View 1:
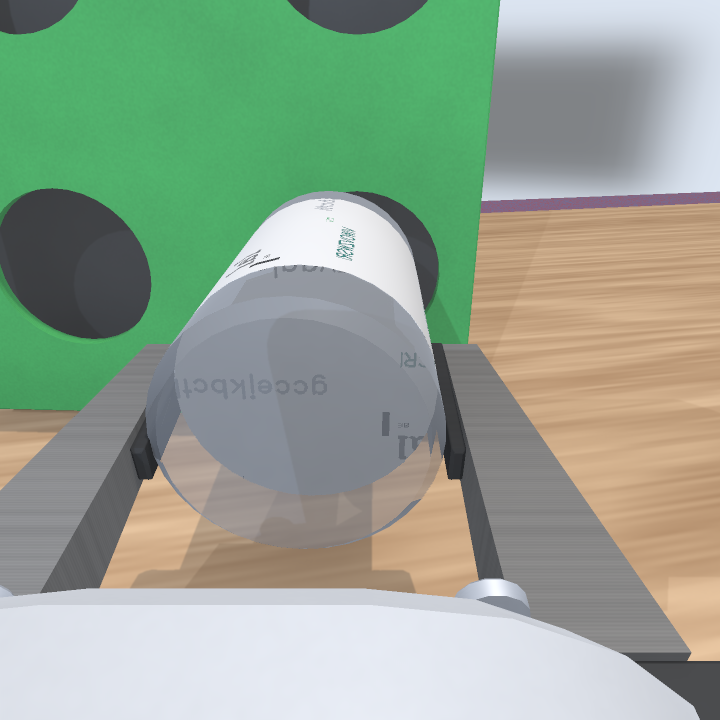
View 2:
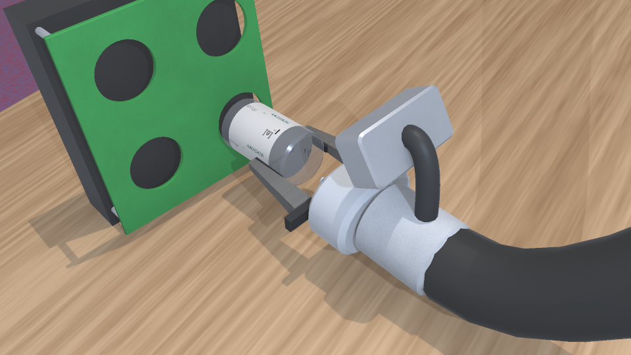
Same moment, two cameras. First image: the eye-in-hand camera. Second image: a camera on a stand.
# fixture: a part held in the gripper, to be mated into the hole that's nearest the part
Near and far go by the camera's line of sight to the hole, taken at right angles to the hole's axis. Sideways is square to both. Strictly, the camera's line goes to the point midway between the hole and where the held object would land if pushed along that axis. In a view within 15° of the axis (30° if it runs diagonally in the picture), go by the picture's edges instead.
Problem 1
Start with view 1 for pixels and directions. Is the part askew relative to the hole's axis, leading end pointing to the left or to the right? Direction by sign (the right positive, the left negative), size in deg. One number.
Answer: -1

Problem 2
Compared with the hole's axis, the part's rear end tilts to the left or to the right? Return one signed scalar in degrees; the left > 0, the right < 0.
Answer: -1

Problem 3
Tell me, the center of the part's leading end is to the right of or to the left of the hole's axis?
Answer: Left

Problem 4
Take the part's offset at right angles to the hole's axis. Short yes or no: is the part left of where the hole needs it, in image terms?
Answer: Yes

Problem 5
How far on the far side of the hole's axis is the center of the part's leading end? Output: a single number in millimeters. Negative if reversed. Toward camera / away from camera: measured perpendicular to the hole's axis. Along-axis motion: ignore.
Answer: -2

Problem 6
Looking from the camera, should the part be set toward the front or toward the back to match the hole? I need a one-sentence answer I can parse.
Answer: It should be set toward the back.
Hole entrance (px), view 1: x=357, y=275
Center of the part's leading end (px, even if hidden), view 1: x=331, y=274
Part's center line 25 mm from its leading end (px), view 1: x=323, y=313
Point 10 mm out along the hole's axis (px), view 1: x=355, y=287
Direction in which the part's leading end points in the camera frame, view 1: [0.03, -0.45, 0.89]
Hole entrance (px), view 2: x=241, y=118
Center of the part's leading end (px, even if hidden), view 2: x=242, y=122
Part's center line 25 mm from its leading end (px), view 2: x=262, y=135
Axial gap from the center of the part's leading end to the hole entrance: 10 mm
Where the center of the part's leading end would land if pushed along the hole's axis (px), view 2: x=234, y=118
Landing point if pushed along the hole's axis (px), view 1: x=334, y=263
